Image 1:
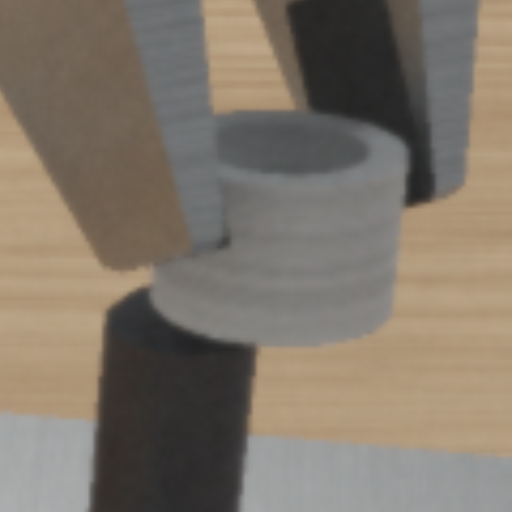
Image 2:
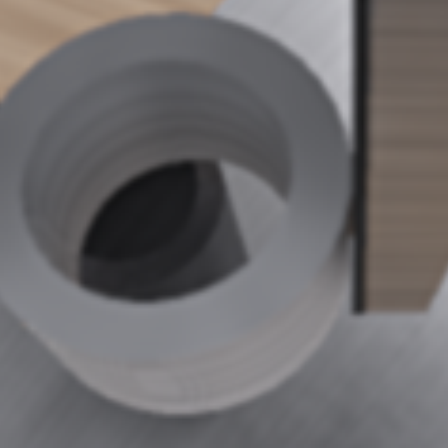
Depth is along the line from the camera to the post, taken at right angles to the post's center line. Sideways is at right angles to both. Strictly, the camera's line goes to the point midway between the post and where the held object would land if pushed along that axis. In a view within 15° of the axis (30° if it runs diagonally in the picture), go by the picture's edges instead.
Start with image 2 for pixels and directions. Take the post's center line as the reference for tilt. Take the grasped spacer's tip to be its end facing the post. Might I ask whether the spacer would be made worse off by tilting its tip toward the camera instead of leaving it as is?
Yes

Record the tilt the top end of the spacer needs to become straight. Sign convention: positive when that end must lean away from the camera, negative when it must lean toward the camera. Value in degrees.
-2.2°

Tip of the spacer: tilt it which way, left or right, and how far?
1.6° to the right

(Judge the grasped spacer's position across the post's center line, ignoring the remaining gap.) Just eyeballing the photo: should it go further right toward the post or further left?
It should go further left.

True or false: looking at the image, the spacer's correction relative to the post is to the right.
False

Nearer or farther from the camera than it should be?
nearer
